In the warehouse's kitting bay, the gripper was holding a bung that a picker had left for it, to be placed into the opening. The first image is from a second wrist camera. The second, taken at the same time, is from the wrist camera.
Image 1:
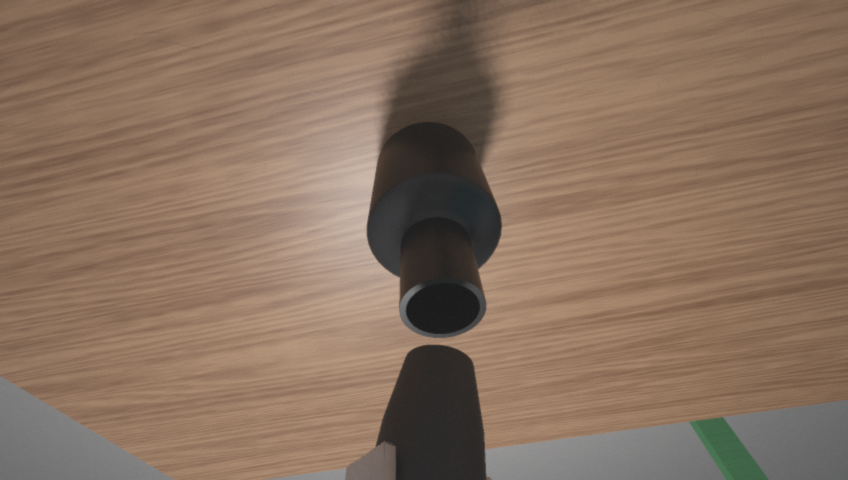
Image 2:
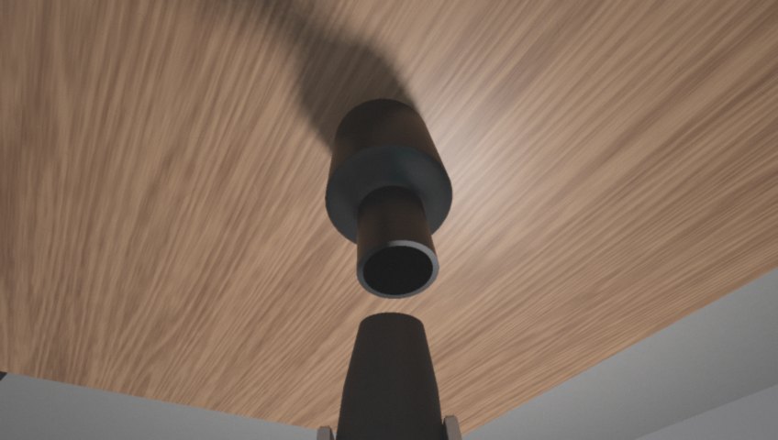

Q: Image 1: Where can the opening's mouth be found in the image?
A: (442, 310)
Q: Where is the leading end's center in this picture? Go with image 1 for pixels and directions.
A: (439, 364)
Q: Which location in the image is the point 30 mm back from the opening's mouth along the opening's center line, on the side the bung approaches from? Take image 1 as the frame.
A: (450, 375)
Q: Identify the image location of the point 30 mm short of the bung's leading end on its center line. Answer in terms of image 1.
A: (429, 461)
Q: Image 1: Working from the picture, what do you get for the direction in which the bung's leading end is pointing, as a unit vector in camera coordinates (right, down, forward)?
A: [0.13, -0.63, 0.76]
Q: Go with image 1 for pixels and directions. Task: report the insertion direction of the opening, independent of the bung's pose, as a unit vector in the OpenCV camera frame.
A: [-0.04, -0.59, 0.80]
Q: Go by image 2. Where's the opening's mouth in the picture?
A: (398, 272)
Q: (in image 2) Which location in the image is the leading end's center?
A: (391, 327)
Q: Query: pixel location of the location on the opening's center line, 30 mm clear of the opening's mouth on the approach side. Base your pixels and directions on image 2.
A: (405, 331)
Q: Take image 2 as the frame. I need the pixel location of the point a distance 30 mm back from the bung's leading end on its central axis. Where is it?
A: (390, 421)
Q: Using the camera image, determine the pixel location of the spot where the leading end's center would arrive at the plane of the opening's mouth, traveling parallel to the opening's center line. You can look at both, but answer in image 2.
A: (386, 272)
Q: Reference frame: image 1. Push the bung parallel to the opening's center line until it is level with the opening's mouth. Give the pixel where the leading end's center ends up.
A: (434, 305)
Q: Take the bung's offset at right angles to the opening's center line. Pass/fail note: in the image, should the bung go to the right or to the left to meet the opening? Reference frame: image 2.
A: To the right
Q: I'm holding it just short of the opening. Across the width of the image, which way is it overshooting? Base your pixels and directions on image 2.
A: To the left.
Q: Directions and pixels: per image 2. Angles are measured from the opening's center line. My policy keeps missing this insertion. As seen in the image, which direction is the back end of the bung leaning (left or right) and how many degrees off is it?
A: Left, 6 degrees
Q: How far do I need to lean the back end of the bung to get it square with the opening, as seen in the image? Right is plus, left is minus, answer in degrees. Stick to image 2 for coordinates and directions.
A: 6°
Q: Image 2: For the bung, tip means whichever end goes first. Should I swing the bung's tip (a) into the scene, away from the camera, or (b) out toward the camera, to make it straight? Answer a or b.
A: a
